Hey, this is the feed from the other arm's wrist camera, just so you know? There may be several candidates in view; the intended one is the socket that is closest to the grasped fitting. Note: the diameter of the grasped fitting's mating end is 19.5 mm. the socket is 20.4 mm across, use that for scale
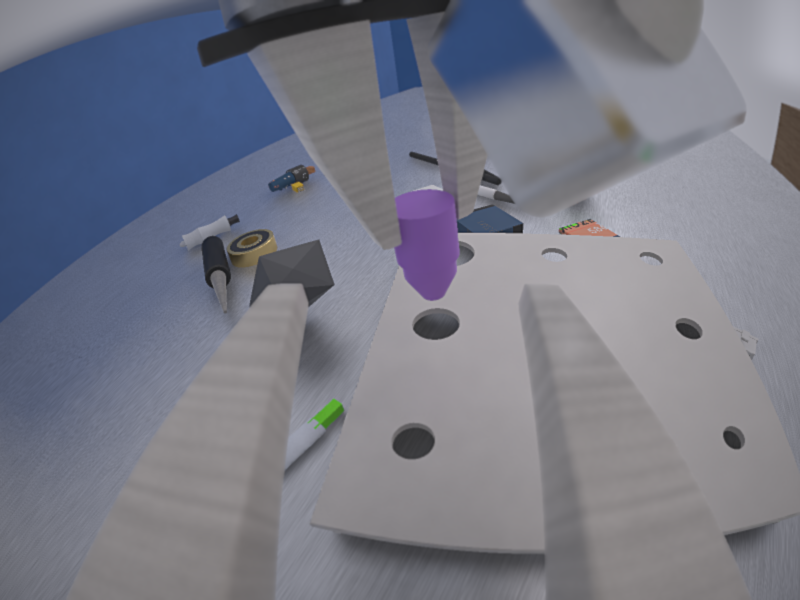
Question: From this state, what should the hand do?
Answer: Tilt the grasped fitting's top 3 degrees right, pivoting on its tip. Shift the grasped fitting 6 mm away from the camera. Then guide it straight in.
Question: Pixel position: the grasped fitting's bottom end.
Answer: x=433, y=292
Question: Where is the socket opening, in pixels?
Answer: x=436, y=323
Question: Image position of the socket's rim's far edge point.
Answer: x=434, y=308
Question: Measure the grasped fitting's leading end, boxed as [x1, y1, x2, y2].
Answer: [421, 285, 445, 300]
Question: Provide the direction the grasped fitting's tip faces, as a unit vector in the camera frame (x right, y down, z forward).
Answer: [0.17, 0.77, 0.62]
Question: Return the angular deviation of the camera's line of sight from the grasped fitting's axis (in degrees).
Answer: 52 degrees
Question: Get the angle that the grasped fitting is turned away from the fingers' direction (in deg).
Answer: 0 degrees
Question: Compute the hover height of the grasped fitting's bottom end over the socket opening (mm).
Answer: 21 mm
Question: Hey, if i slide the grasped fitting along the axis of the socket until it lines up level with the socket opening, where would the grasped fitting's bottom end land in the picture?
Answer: x=436, y=333
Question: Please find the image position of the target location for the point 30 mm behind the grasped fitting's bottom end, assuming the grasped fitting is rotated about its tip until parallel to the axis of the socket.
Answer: x=427, y=221
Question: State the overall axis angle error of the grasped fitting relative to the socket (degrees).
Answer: 3 degrees
